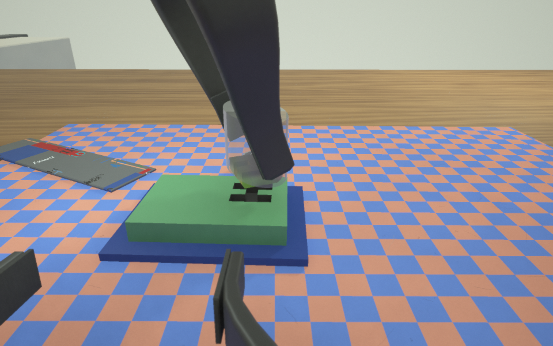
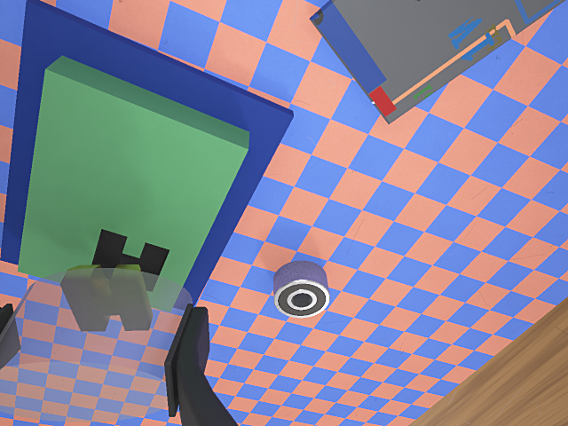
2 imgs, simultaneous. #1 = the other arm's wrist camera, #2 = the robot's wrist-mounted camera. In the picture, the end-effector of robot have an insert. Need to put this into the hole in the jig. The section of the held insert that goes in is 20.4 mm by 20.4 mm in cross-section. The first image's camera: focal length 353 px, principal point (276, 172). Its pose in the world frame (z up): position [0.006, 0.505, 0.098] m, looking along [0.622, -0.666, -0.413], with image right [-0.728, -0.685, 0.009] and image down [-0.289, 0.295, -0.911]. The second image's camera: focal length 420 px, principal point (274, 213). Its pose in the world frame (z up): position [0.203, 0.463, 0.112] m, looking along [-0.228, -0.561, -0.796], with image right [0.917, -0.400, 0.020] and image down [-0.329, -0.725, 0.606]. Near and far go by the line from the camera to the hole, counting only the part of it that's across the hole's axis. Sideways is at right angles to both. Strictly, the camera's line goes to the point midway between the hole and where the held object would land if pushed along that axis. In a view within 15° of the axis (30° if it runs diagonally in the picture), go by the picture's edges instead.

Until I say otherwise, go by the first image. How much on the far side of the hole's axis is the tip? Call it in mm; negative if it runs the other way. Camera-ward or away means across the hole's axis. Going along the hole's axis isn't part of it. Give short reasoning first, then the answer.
The first image: tip at (255, 178), hole at (251, 191)
The second image: tip at (115, 285), hole at (128, 262)
Let g be the gap along the axis, d the offset away from the first image's camera, and s the offset to the right in the first image
s ≈ 2.0 mm
In the first image it looks 6.7 mm out along the axis: 0.89 g + 0.46 d = 6.7
In the second image it looks -1.2 mm across the axis (right is positive): 0.99 d + 0.11 s = -1.2
Solving: g = 8.3 mm, d = -1.4 mm
Answer: -1.4
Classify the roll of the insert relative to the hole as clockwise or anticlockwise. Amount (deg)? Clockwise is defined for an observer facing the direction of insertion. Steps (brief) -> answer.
Across its tip, its midline runs from (239, 181) to (271, 175)
Matched to the hole, that would run from (238, 178) to (272, 178)
So it's rolled about 25° anticlockwise
Answer: anticlockwise, 25 degrees
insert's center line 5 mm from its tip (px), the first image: (255, 169)
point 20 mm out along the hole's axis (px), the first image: (251, 155)
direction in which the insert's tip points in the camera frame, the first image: [-0.01, 0.91, 0.41]
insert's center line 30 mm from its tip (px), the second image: (81, 375)
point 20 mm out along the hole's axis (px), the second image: (110, 312)
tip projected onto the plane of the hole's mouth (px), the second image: (123, 265)
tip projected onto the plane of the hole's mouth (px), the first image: (255, 193)
